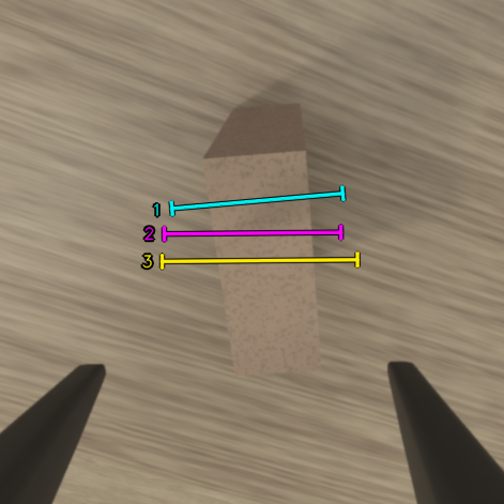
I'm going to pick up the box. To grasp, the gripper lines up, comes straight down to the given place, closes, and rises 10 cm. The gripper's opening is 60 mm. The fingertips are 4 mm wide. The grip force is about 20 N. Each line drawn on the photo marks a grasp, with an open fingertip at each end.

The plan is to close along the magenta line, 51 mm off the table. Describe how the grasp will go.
It's held firmly, and lifts cleanly.
